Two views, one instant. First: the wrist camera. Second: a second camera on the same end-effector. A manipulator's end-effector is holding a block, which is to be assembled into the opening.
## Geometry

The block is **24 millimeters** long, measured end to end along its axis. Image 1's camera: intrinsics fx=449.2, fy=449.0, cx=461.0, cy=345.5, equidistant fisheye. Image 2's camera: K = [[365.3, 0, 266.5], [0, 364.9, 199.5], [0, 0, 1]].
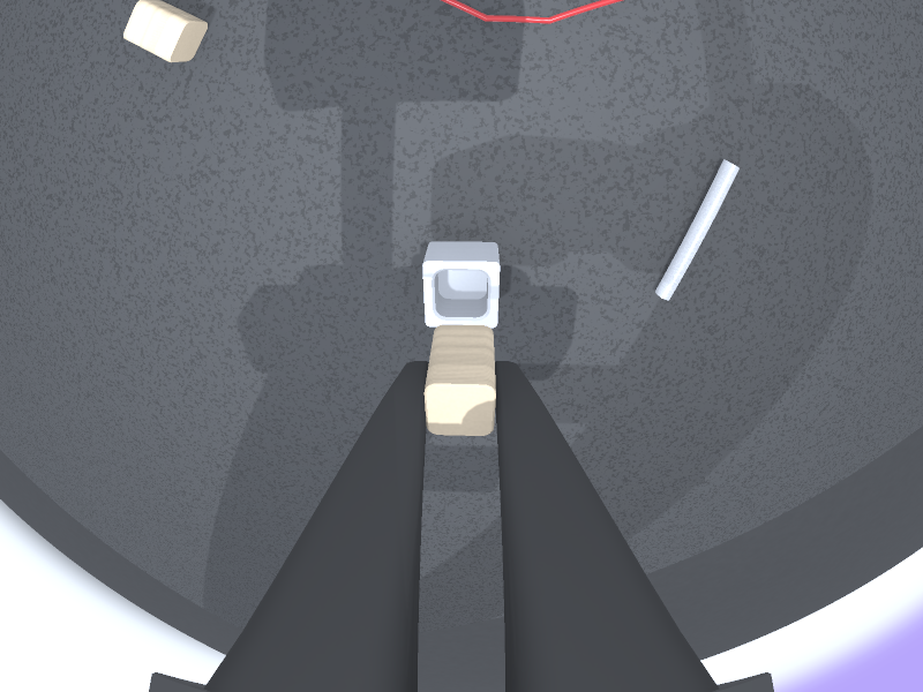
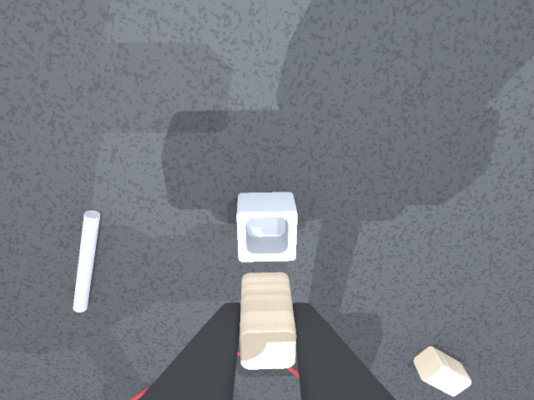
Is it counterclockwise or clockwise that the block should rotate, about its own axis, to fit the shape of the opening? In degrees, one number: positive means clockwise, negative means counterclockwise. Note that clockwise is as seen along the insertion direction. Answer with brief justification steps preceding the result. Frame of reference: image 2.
Across its tip, its midline runs from (243, 290) to (286, 289)
Matched to the opening, that would run from (243, 290) to (286, 289)
So it's rolled about 0°
Answer: 0
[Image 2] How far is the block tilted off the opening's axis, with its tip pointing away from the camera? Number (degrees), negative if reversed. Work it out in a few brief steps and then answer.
Tip at (265, 289)
20 mm back along its center line: (267, 339)
If it were straight, that would be at (267, 339)
The difference has a component of 0.0 px closer to the camera
At about 2.59 px/mm, that's 0.0 / 2.59 = 0.0 mm
Its back end leans asin(0.0 / 20) = 0° that way
Answer: 0
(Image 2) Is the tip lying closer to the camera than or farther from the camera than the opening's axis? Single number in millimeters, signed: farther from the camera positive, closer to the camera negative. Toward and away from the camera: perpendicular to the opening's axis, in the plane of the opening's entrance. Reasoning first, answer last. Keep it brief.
Image 2: tip at (265, 289), opening at (267, 237)
Image 1: tip at (463, 348), opening at (461, 295)
Let g be the gap along the axis, d the offset away from image 2's camera, and s the offset to the right in image 2
s ≈ -1.7 mm
In image 2 it looks 16.8 mm out along the axis: 0.55 g + 0.83 d + 0.01 s = 16.8
In image 1 it looks 13.5 mm out along the axis: 0.46 g - 0.88 d + 0.1 s = 13.5
Solving: g = 30.2 mm, d = 0.3 mm
Answer: 0.3
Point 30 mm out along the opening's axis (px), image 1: (456, 350)
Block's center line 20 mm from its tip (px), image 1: (460, 400)
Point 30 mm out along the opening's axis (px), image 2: (270, 288)
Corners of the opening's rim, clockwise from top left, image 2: (245, 219), (288, 219), (287, 254), (246, 255)
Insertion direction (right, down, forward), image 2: [-0.04, -0.46, 0.89]
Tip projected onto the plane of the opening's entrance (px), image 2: (262, 238)
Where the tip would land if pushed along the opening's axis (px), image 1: (466, 294)
